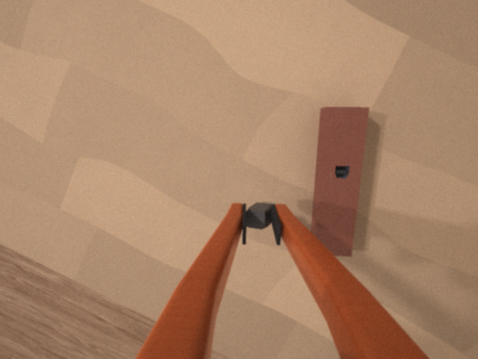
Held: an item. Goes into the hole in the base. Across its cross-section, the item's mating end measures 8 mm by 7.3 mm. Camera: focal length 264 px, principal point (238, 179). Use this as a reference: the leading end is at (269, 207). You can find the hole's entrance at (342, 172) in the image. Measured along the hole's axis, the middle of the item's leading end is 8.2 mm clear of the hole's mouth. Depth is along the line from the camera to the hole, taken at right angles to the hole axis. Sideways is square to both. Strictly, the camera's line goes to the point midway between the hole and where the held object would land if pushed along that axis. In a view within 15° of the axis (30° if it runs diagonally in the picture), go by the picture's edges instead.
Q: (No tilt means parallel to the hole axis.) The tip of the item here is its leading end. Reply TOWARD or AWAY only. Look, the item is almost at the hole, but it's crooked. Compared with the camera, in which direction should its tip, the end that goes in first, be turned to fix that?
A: TOWARD
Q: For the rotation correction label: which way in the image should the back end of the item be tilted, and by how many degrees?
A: Right, 11°
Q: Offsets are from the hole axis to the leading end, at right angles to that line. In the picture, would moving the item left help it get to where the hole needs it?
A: No
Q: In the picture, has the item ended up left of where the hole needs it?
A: Yes
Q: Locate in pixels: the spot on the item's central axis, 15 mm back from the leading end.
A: (262, 213)
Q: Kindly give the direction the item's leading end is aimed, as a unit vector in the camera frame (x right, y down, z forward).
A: [0.37, -0.12, 0.92]
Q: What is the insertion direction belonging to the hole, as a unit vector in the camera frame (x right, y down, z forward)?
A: [0.09, -0.22, 0.97]
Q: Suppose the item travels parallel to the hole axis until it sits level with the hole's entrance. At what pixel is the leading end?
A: (269, 203)
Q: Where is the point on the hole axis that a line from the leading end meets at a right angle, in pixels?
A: (346, 174)
